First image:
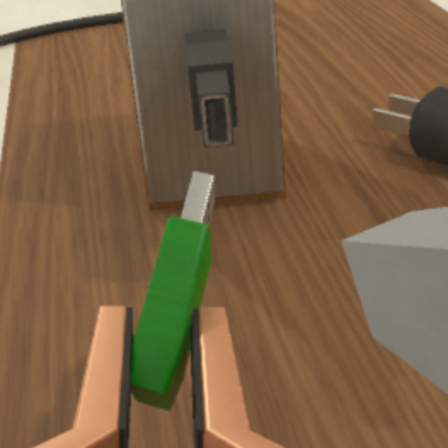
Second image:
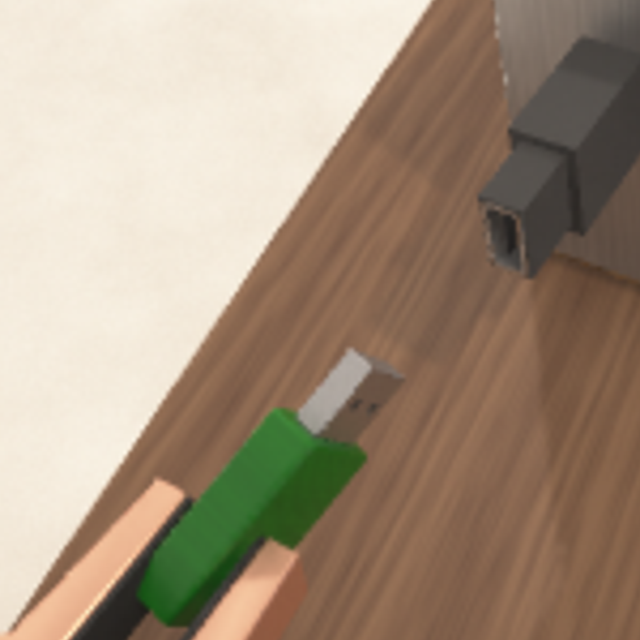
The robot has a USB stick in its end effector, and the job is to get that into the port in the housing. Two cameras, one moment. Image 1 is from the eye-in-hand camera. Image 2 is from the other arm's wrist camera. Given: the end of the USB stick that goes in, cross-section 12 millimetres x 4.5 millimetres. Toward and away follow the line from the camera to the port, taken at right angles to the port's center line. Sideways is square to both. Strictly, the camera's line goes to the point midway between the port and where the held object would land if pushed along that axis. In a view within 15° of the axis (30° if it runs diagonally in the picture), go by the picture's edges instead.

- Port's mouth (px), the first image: (216, 120)
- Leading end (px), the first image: (204, 185)
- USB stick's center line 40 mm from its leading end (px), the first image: (154, 381)
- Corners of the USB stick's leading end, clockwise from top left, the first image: (193, 170), (214, 174), (215, 199), (195, 194)
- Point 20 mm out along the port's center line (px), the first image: (222, 164)
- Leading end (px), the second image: (379, 364)
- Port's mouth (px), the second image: (504, 239)
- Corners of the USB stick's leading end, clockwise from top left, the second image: (350, 347), (385, 360), (407, 380), (372, 368)
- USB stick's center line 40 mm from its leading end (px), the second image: (193, 592)
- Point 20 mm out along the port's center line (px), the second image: (433, 335)
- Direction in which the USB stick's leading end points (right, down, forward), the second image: [0.63, -0.77, 0.07]
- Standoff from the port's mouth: 27.3 mm
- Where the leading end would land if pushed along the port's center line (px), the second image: (480, 231)
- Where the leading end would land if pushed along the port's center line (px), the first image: (199, 123)
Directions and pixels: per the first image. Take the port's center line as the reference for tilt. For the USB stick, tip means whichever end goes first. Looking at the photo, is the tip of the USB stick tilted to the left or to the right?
To the right.
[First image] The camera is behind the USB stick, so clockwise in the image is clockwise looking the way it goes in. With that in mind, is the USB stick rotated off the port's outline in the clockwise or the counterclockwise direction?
It's rotated off in the clockwise direction.
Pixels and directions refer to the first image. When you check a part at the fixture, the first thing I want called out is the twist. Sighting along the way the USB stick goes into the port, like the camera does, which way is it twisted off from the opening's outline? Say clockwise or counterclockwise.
clockwise
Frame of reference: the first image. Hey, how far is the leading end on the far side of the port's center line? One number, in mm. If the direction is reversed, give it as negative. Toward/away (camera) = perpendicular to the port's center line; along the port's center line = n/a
0.1
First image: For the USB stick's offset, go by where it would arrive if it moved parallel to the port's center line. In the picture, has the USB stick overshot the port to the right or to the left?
It has overshot to the left.
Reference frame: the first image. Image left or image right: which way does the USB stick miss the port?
Image left
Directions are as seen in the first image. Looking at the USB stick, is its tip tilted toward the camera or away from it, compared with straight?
toward
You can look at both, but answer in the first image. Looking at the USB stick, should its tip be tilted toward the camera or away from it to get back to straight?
away
